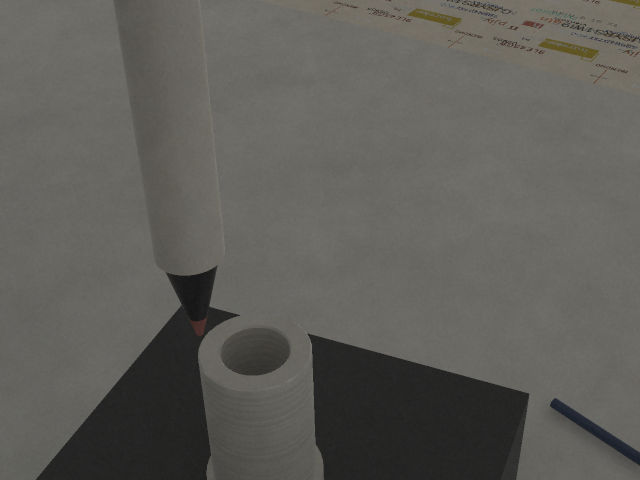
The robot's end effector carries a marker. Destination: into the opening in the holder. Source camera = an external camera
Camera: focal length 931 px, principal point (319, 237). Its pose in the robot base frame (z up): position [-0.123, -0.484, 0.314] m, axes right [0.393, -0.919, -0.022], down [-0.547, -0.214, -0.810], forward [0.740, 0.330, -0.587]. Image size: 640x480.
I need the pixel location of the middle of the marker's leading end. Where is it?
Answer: (200, 333)
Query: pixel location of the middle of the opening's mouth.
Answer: (255, 349)
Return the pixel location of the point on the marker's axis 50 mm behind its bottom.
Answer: (177, 157)
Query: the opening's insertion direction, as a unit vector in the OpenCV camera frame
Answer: [0.02, 0.81, 0.59]
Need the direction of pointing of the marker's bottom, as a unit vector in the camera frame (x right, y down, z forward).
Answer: [0.02, 0.81, 0.59]
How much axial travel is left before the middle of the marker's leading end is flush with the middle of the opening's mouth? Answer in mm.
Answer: 10 mm
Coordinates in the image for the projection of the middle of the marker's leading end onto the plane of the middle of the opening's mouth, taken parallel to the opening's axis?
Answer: (203, 363)
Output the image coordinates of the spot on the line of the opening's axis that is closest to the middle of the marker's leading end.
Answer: (252, 320)
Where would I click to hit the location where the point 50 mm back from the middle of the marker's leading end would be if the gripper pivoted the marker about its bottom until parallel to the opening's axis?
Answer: (177, 157)
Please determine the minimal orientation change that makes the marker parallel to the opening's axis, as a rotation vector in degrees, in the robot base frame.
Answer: [0, 0, 0]
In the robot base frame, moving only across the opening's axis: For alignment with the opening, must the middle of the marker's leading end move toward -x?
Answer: no
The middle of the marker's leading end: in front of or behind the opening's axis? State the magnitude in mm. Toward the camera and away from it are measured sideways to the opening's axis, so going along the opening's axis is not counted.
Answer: in front, 3 mm
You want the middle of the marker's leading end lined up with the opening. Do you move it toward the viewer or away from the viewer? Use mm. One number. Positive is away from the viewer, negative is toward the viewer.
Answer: 3
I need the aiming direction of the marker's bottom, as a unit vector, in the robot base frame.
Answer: [0.00, 0.00, -1.00]
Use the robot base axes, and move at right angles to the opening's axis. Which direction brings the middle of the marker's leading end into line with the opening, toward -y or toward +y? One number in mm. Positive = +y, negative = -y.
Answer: -10
